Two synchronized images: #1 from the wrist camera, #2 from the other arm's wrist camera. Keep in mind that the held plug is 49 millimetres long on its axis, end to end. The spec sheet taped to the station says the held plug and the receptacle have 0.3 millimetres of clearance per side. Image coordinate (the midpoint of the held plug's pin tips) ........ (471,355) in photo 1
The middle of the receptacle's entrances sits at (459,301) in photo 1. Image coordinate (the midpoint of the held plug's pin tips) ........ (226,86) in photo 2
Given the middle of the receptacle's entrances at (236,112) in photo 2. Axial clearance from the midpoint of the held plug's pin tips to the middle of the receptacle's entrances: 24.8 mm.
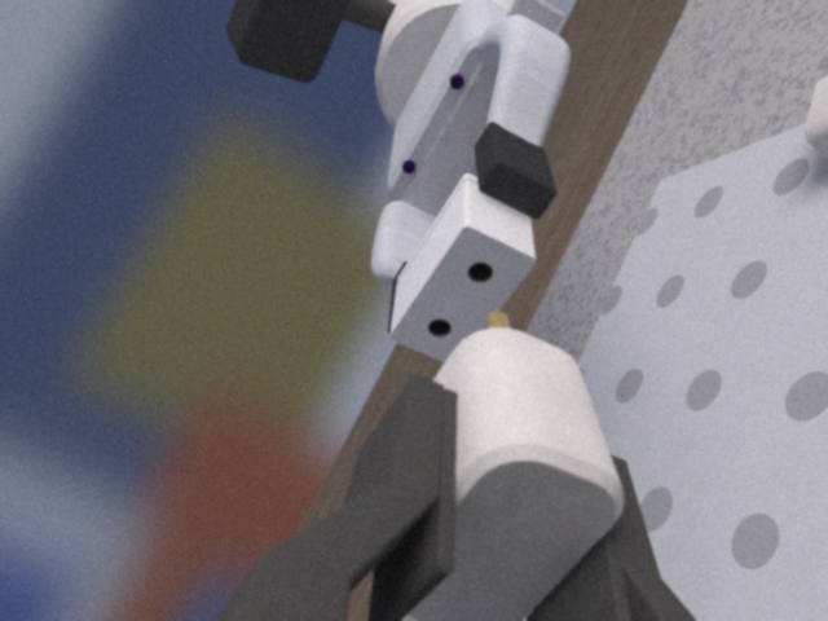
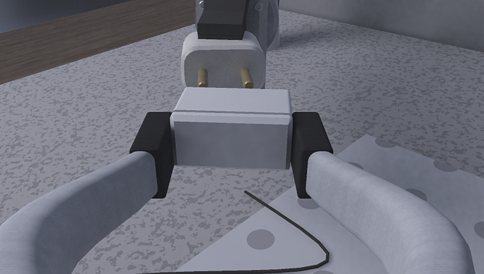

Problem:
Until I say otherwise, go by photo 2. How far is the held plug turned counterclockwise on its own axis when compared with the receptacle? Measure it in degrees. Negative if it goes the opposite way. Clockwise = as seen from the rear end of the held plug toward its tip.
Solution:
0

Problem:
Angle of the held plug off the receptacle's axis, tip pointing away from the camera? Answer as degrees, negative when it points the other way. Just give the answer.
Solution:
-2

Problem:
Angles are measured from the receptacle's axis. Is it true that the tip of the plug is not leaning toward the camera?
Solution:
No

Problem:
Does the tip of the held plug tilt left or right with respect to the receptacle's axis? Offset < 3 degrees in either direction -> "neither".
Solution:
right
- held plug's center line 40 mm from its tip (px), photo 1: (493,506)
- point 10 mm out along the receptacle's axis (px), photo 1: (458,329)
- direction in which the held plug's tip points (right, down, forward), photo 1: [-0.01, -0.52, 0.86]
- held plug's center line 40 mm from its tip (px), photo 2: (221,58)
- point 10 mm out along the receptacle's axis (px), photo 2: (239,101)
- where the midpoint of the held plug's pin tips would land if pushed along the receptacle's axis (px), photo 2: (219,110)
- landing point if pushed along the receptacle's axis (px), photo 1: (471,281)

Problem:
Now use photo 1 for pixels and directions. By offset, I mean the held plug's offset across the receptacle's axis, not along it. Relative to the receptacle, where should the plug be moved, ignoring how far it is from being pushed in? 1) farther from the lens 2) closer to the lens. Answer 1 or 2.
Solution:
1

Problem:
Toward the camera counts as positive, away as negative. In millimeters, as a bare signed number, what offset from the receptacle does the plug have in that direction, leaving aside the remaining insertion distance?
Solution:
6
